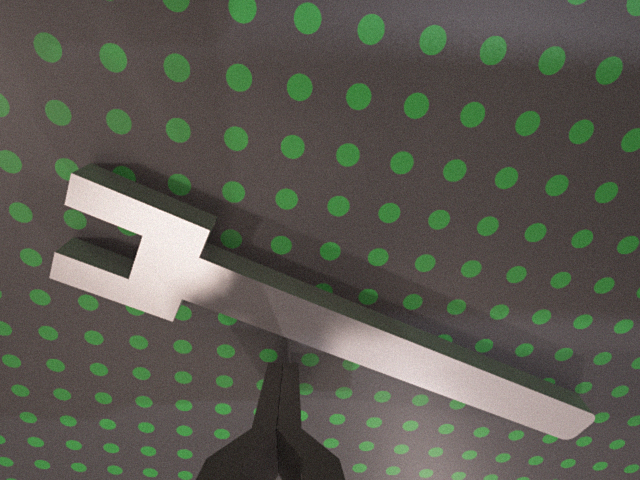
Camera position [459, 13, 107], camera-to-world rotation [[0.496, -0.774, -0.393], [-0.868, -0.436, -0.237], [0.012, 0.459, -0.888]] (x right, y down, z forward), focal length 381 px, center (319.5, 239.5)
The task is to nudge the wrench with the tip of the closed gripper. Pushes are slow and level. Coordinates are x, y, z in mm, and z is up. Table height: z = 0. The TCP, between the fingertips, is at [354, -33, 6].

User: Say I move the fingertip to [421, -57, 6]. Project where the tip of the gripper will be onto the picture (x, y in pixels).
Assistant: [443, 281]

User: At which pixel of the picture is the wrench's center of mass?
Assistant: [340, 327]

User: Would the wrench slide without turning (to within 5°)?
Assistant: No
